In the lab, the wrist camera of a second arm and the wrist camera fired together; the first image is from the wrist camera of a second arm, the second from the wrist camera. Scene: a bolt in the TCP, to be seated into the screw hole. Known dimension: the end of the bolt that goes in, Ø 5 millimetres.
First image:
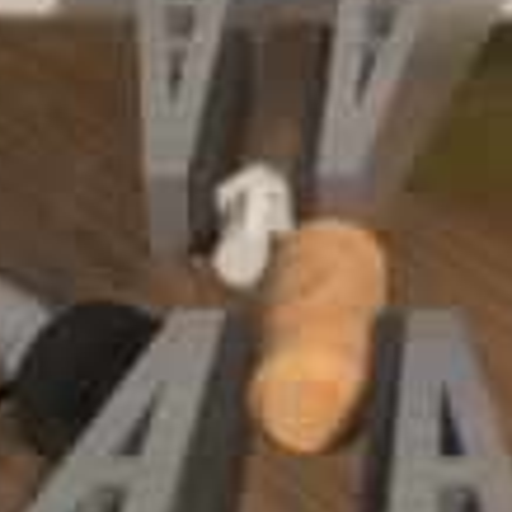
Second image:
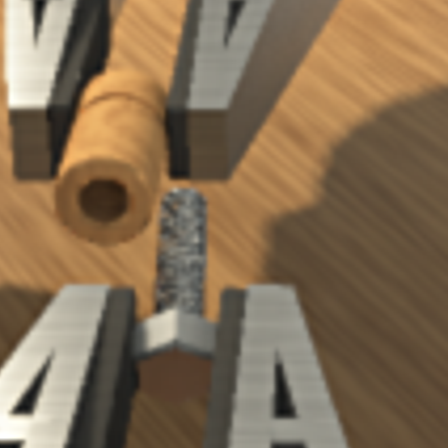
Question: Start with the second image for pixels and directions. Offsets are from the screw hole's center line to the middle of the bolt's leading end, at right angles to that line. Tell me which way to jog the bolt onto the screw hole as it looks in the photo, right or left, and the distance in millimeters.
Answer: Left, 8.0 millimeters

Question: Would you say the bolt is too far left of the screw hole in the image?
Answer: No

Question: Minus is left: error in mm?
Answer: 8.0 mm

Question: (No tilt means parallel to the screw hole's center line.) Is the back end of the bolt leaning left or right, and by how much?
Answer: Right, 5°

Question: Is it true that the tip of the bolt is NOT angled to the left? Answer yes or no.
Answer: no

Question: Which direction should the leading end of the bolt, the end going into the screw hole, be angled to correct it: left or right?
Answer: right

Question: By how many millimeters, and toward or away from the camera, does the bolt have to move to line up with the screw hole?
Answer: 2.1 mm away from the camera.

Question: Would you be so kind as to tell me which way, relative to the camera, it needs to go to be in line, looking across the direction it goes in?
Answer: Away from the camera

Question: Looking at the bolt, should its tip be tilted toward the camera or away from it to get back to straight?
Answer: away

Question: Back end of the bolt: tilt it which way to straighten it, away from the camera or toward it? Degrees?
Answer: Toward the camera, 13°
